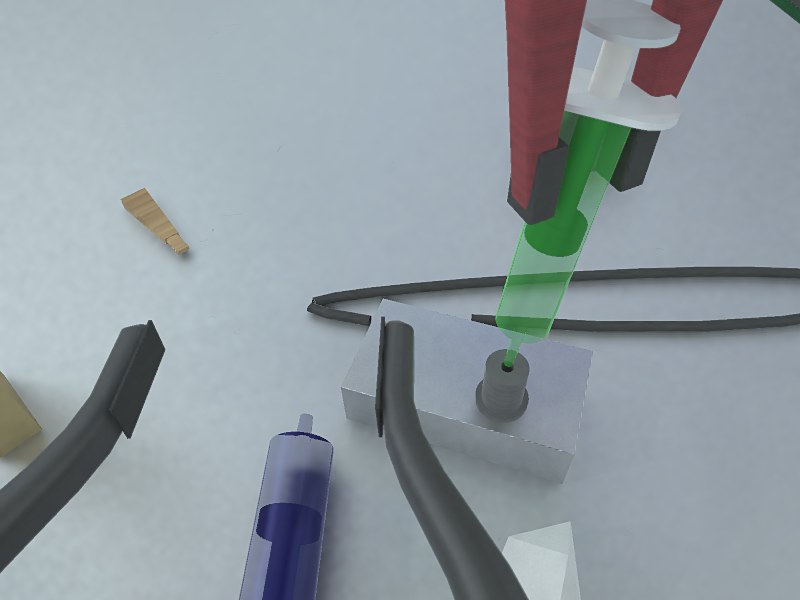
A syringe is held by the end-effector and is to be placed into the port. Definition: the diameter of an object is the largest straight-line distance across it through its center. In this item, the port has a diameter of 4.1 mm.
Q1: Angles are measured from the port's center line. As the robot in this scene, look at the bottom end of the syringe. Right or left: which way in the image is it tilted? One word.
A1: left

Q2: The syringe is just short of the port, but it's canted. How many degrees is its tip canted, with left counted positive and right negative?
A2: +5°

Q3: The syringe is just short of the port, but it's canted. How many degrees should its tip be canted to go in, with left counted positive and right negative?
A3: -5°

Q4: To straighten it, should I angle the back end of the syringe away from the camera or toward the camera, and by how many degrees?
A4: Toward the camera, 5 degrees
